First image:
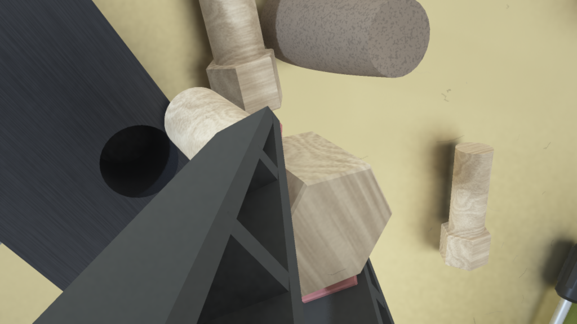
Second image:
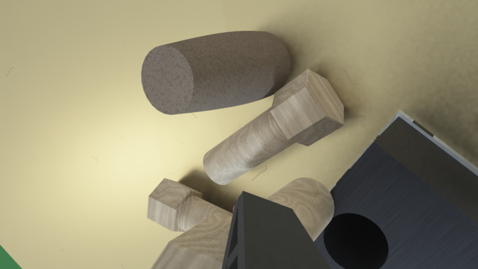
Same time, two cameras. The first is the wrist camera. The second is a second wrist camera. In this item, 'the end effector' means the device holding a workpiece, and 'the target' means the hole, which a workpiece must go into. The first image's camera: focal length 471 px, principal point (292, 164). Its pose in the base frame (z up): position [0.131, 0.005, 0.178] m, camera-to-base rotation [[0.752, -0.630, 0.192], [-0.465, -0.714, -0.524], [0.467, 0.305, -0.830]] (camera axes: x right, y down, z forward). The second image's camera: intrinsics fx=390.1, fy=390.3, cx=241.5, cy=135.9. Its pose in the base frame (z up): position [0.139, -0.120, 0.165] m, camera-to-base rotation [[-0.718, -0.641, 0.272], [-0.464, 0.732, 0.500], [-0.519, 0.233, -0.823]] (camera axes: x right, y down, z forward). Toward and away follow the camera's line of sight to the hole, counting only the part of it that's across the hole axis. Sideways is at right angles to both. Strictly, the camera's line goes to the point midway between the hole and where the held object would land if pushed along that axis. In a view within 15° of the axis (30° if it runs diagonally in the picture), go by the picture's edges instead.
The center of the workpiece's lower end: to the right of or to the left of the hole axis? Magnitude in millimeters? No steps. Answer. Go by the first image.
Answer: 17.0 mm right
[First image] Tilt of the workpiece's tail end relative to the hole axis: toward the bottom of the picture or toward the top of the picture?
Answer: Down
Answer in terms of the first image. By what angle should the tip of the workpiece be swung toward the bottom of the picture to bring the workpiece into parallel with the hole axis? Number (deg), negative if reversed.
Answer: +5
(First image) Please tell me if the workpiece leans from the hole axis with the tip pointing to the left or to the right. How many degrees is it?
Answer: 4° left
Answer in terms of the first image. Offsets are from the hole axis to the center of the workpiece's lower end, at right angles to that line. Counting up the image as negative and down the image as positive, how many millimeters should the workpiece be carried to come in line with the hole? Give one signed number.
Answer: +10.9 mm
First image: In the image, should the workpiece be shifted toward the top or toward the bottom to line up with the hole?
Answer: Toward the bottom
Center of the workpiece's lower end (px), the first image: (196, 119)
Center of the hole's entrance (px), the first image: (140, 162)
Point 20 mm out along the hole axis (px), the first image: (156, 186)
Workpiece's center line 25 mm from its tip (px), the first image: (233, 149)
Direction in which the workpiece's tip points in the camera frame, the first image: [-0.52, -0.37, 0.77]
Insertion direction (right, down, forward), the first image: [-0.47, -0.30, 0.83]
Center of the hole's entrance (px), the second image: (354, 243)
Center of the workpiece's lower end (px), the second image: (307, 204)
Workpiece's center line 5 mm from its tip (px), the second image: (302, 208)
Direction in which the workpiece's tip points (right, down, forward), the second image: [0.47, -0.15, 0.87]
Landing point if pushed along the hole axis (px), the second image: (308, 203)
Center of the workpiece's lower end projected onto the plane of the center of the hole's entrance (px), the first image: (195, 118)
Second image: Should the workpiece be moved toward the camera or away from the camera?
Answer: away from the camera
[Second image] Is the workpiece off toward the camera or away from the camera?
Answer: toward the camera
